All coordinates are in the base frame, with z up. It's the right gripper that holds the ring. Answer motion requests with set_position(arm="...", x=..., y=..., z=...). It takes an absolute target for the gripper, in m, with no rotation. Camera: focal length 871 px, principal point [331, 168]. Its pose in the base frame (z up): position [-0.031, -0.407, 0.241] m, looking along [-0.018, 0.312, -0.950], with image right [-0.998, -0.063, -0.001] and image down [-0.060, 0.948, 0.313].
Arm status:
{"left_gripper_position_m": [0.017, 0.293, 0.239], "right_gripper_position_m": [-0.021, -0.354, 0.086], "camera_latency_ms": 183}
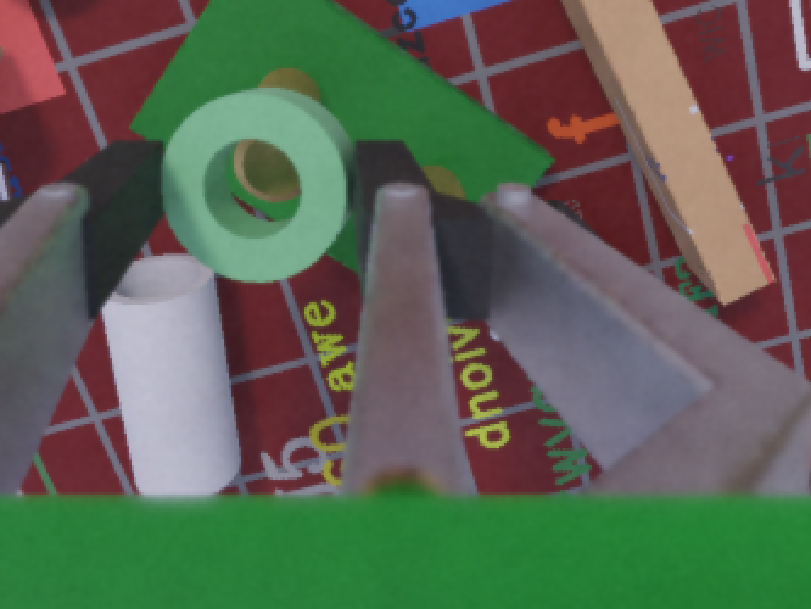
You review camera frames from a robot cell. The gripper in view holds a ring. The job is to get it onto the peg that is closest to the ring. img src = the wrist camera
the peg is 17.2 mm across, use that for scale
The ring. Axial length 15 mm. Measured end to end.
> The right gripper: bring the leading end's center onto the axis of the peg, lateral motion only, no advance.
set_position(arm="right", x=-0.021, y=-0.354, z=0.086)
